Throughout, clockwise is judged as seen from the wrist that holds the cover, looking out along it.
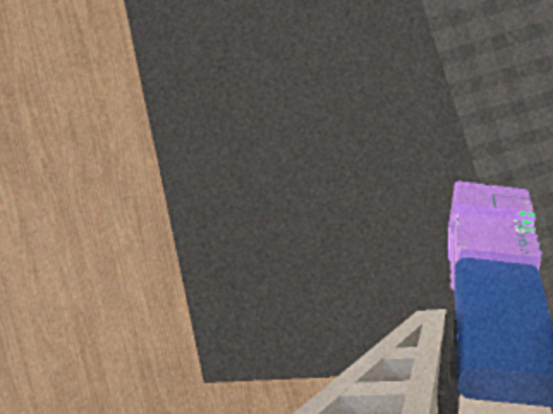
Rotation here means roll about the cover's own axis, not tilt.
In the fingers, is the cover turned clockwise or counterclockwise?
clockwise
